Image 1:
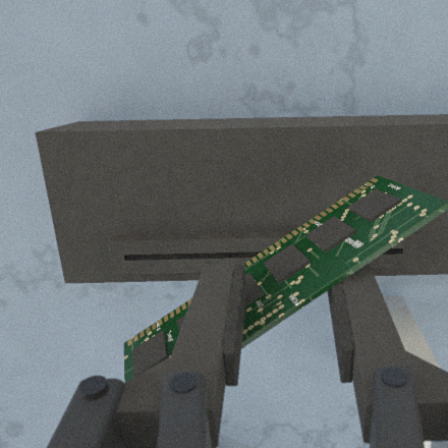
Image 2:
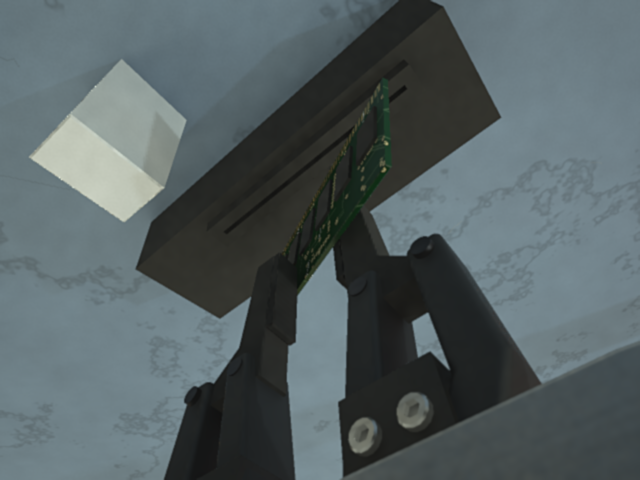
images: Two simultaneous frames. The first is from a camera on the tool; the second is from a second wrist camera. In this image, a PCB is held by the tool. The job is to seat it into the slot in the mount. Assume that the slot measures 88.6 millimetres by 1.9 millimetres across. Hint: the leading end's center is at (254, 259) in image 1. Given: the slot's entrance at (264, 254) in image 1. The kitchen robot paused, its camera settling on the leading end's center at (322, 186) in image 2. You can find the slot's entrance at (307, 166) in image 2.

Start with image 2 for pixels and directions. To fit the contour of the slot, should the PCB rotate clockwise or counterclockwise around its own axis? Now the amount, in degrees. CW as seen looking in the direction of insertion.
28 degrees clockwise
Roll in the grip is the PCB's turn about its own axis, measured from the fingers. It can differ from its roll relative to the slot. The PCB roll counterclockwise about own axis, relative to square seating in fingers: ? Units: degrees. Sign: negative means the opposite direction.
28
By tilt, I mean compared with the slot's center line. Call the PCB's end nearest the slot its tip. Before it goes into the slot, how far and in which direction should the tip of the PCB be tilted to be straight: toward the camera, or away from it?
8° away from the camera
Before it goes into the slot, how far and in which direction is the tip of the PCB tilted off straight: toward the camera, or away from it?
8° toward the camera
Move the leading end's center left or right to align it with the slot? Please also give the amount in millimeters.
3.6 mm left
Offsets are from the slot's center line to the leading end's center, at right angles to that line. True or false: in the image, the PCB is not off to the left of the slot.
True
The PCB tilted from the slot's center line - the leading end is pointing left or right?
Right
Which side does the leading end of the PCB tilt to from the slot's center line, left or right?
Right
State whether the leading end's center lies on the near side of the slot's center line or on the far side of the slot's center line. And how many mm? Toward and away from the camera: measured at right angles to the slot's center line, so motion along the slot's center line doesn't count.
1.9 mm to the far side
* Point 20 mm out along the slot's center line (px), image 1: (261, 278)
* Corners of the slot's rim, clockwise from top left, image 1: (129, 254), (397, 248), (397, 254), (130, 260)
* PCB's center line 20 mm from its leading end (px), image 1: (272, 283)
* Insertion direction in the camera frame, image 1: [-0.02, -0.37, 0.93]
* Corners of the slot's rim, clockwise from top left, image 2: (226, 229), (400, 88), (403, 92), (229, 232)
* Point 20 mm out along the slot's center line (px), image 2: (313, 195)
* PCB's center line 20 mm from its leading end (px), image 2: (316, 228)
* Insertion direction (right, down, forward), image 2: [-0.13, -0.62, 0.78]
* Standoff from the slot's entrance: 13.2 mm
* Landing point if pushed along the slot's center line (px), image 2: (317, 168)
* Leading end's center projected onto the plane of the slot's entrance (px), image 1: (256, 244)
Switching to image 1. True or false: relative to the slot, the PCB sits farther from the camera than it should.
False
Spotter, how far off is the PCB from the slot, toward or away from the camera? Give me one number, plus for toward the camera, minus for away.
+2.9 mm
